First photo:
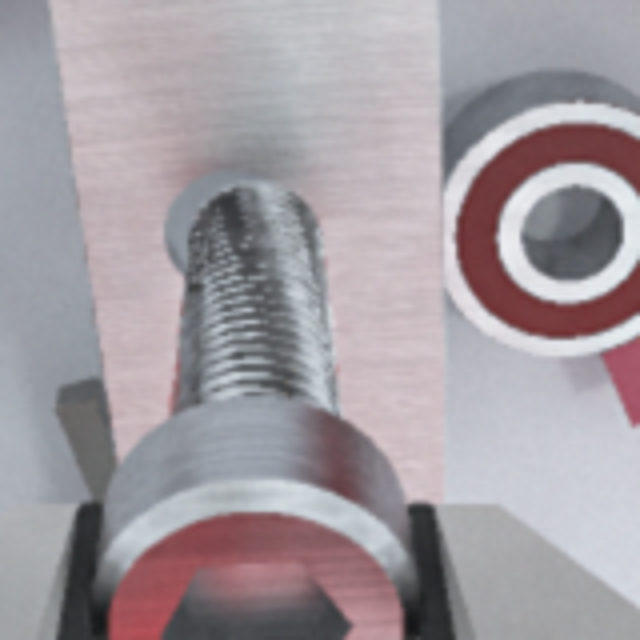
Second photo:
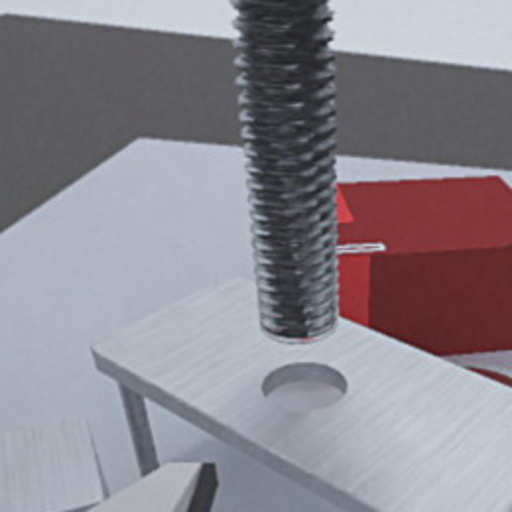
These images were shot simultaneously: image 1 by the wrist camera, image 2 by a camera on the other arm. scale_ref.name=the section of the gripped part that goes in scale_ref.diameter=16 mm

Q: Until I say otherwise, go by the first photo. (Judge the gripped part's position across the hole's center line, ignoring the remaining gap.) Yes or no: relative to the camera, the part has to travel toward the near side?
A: No

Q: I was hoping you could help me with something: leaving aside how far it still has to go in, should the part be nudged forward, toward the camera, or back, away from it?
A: back

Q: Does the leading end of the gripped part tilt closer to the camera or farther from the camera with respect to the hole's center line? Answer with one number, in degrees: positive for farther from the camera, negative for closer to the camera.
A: 0

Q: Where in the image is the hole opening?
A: (233, 234)

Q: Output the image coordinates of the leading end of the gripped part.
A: (255, 240)

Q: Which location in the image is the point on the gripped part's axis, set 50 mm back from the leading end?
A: (255, 469)

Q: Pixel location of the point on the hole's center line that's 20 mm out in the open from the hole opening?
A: (230, 304)

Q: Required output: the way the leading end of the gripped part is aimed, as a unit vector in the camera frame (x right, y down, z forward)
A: [0.00, -0.57, 0.82]

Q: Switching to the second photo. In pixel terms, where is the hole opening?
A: (304, 385)

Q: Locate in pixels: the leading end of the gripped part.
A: (298, 325)

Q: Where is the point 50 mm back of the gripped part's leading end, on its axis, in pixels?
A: (283, 30)

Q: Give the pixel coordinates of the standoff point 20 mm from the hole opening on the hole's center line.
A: (301, 295)

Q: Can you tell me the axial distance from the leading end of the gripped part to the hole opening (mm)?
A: 11.0 mm

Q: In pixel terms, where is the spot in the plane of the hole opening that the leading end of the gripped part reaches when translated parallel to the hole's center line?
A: (301, 372)

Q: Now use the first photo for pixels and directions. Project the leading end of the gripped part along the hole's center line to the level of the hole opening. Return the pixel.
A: (255, 205)
